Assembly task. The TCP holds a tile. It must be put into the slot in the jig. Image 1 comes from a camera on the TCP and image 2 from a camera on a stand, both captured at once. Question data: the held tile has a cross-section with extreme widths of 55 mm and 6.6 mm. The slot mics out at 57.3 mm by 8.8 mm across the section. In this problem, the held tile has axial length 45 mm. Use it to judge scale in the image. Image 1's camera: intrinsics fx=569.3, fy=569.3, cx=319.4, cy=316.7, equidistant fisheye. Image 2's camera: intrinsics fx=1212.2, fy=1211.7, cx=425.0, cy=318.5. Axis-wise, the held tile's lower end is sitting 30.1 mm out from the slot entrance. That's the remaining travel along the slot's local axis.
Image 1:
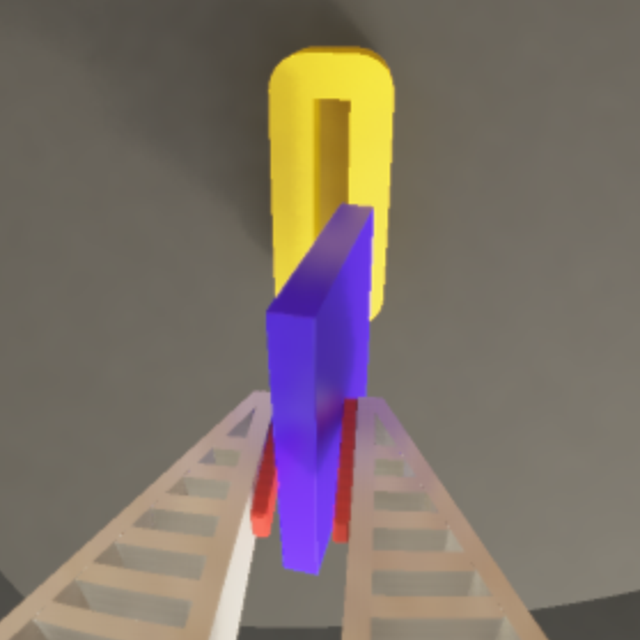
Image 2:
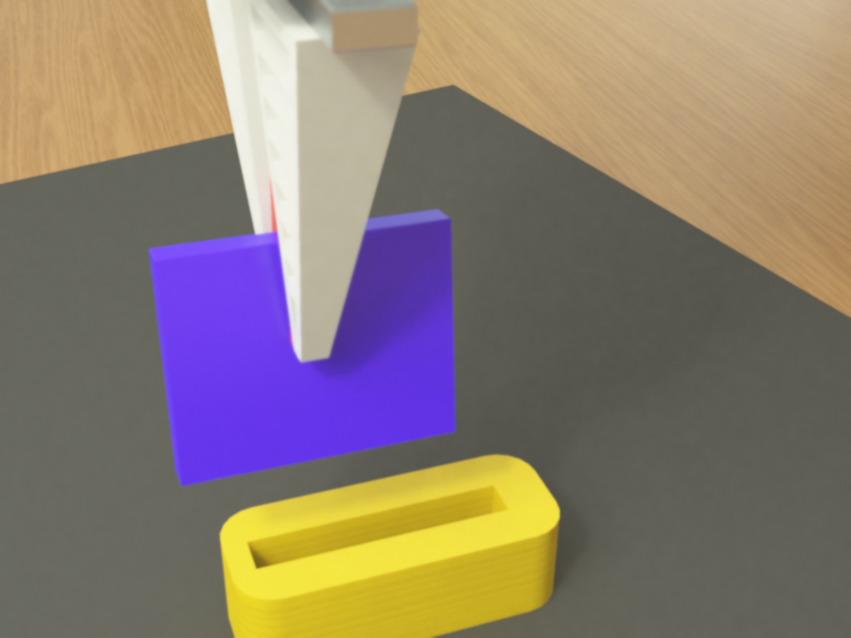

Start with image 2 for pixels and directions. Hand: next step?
Swing the tile's rear end 9° to the near side, pivoting on its leading end. Shift the tile 12.2 mm right and 11.3 mm to the far side. Then push it straight in.
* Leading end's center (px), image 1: [354, 325]
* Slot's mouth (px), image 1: [330, 211]
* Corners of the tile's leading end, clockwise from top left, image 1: [341, 203], [374, 205], [364, 424], [338, 420]
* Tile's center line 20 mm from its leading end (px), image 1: [333, 378]
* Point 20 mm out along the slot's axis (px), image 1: [324, 242]
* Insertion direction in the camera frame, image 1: [0.09, -0.52, 0.85]
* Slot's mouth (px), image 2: [380, 525]
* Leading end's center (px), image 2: [318, 451]
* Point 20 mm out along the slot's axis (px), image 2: [379, 453]
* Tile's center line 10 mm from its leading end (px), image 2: [315, 405]
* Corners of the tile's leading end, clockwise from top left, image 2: [175, 470], [443, 418], [455, 432], [181, 486]
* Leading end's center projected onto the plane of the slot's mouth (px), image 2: [324, 564]
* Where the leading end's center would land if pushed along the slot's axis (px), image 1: [358, 265]
